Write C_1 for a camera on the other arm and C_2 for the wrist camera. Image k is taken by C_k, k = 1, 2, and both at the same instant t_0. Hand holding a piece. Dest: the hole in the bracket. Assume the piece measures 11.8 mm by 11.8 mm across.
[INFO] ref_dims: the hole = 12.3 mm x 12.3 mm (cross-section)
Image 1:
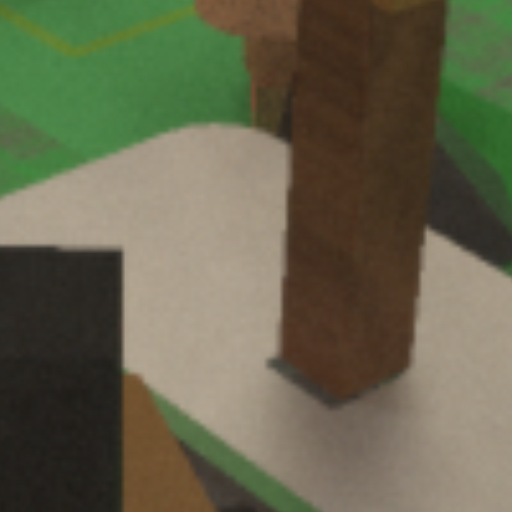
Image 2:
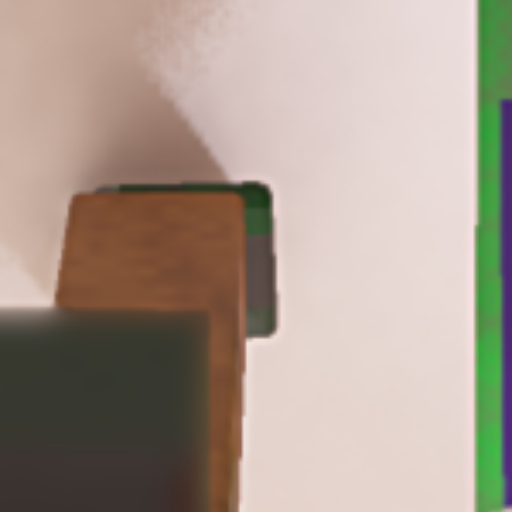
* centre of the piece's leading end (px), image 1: (344, 359)
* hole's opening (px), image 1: (335, 367)
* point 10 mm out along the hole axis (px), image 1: (340, 297)
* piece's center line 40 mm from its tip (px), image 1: (368, 59)
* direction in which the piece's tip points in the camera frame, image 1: [-0.03, 0.79, 0.61]
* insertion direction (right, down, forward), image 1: [-0.03, 0.79, 0.61]
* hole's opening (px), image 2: (186, 263)
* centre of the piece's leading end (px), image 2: (159, 269)
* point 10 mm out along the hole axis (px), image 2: (180, 337)
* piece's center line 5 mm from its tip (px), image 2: (155, 306)
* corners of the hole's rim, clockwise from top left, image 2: (90, 185), (272, 180), (279, 338), (104, 342)
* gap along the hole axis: 0.1 mm
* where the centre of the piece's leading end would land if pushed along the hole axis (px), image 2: (159, 268)
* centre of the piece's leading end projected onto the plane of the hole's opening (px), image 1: (344, 360)
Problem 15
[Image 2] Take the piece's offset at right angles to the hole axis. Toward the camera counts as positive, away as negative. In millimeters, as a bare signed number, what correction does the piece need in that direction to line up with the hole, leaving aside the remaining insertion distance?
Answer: 0.6
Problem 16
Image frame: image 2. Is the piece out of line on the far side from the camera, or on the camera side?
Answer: On the far side from the camera, 0.6 mm.
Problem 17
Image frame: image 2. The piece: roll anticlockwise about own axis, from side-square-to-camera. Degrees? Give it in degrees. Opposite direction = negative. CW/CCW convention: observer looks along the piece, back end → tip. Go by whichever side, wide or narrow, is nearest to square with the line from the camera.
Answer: 7
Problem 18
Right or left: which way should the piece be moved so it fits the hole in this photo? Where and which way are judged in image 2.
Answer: right
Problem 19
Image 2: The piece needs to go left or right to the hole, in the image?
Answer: Right
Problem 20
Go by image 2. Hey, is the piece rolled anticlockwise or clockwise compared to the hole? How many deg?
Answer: clockwise, 2°
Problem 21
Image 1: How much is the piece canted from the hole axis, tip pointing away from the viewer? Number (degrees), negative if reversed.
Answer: 0
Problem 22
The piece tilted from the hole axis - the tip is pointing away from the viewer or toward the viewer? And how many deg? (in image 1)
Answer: 0°
